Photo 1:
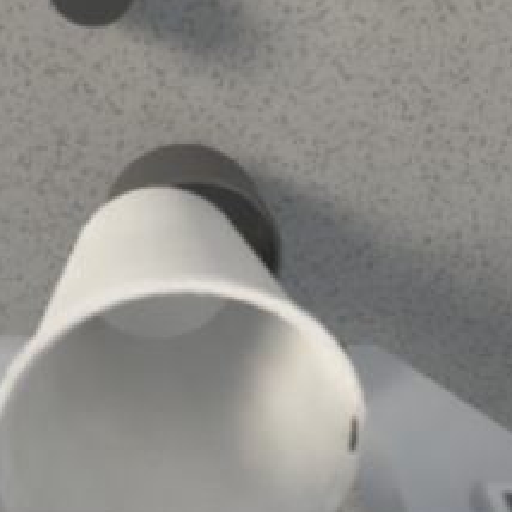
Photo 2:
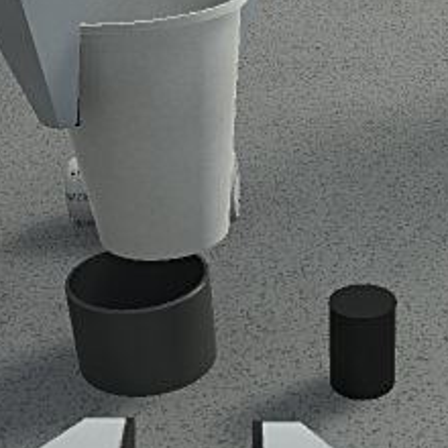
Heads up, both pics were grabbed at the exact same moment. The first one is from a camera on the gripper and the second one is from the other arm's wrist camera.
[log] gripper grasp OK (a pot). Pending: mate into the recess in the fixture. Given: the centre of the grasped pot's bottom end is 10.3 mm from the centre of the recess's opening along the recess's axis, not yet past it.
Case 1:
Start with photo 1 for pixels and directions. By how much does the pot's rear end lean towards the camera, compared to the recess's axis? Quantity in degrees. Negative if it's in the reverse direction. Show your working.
Tip at (158, 266)
50 mm back along its center line: (176, 407)
If it were straight, that would be at (181, 402)
The difference has a component of 3.8 px away from the camera
At about 5.57 px/mm, that's 3.8 / 5.57 = 0.7 mm
Its rear end leans asin(0.7 / 50) = 1° that way, so its tip points towards the camera
So: -1
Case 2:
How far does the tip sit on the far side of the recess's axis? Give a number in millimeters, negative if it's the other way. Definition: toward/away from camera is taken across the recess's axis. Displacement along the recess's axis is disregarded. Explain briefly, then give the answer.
Photo 1: tip at (158, 266), recess at (194, 263)
Photo 2: tip at (164, 231), recess at (137, 275)
Let g be the gap along the axis, d the offset away from photo 1's camera, and s the offset to the right in photo 1
s ≈ -7.7 mm
In photo 1 it looks -1.2 mm out along the axis: 0.42 g + 0.91 d + 0.05 s = -1.2
In photo 2 it looks 10.6 mm out along the axis: 0.88 g + 0.26 d - 0.39 s = 10.6
Solving: g = 10.3 mm, d = -5.7 mm
So: -5.7
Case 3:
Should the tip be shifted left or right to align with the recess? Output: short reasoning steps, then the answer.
Tip at (158, 266), recess at (194, 263)
Gap along the axis ≈ 10.3 mm
Pushed straight in, it lands at (155, 247)
Its miss has a component of 35.2 px left
Scale that way ≈ 4.59 px/mm
Offset = 35.2 / 4.59 = 7.7 mm
So: right
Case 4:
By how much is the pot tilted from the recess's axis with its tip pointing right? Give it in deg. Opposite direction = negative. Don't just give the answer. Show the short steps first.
Tip at (158, 266)
50 mm back along its center line: (176, 407)
If it were straight, that would be at (181, 402)
The difference has a component of 5.9 px left
At about 6.66 px/mm, that's 5.9 / 6.66 = 0.9 mm
Its rear end leans asin(0.9 / 50) = 1° that way, so its tip points right
So: 1
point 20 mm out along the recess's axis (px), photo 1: (205, 304)
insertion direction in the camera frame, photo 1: [-0.14, -0.42, 0.90]
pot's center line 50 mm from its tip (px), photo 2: (141, 43)
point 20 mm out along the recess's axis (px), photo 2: (127, 207)
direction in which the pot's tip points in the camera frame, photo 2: [0.07, 0.85, 0.52]
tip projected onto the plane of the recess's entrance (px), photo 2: (168, 265)
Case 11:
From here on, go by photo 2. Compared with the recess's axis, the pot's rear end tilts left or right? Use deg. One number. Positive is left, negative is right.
0
